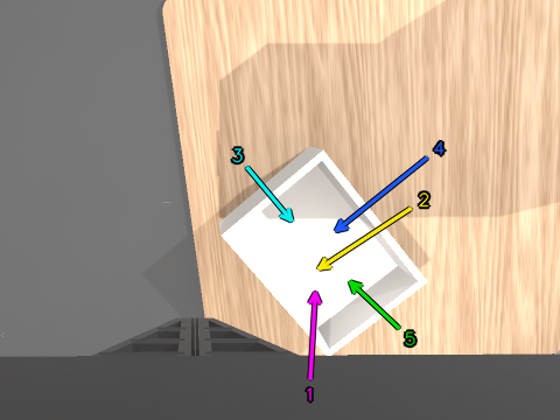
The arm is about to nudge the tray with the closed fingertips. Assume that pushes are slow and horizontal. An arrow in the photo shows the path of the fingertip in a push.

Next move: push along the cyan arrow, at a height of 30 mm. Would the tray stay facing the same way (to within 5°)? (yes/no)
yes
